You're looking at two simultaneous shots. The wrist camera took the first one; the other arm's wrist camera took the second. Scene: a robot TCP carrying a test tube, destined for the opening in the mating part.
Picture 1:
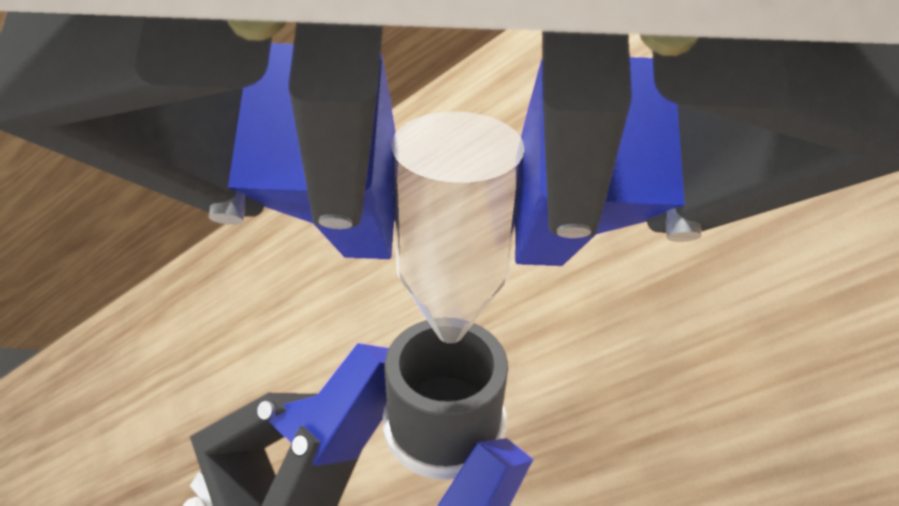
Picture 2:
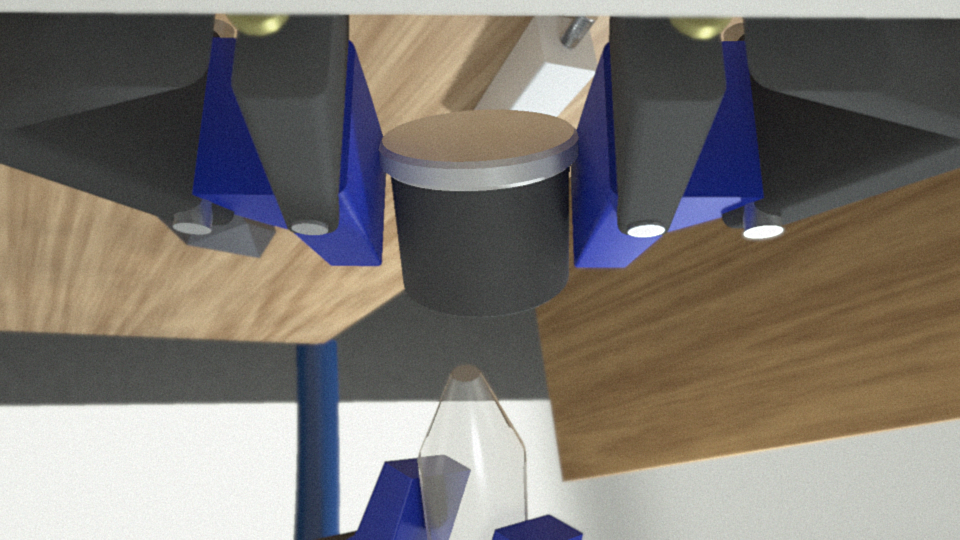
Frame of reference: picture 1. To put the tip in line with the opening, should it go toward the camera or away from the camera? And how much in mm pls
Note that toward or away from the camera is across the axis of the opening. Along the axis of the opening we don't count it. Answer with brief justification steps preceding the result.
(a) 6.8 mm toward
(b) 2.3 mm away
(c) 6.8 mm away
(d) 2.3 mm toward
Picture 1: tip at [450, 333], opening at [446, 361]
Picture 2: tip at [465, 373], opening at [485, 276]
Let g be the gap along the axis, d the offset away from picture 1's camera, and s the offset to the right in picture 1
s ≈ 0.6 mm
In picture 1 it looks 6.3 mm out along the axis: 0.63 g + 0.78 d = 6.3
In picture 2 it looks 18.6 mm out along the axis: 0.89 g - 0.35 d - 0.3 s = 18.6
Solving: g = 18.4 mm, d = -6.8 mm
Final answer: c

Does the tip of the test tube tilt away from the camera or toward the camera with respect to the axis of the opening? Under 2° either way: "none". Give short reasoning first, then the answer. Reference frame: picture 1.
If it were straight, the test tube would be seen about 41° from end-on
It's seen about 41° from end-on
Its rear end leans 41 - 41 = 0°
Final answer: none

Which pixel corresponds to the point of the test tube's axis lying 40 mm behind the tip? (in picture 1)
[456, 185]

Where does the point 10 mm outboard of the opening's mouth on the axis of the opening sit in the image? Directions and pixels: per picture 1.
[447, 335]

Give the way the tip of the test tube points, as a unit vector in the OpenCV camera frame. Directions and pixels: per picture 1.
[-0.03, 0.75, 0.66]

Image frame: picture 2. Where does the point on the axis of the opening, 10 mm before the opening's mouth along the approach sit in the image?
[488, 321]

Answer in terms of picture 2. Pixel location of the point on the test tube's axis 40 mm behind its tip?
[477, 521]

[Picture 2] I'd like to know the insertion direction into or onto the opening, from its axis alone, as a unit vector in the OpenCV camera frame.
[-0.05, -0.89, -0.45]

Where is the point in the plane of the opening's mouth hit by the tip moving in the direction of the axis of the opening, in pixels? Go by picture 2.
[459, 289]

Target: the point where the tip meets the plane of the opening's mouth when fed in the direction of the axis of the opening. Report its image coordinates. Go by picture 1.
[448, 384]
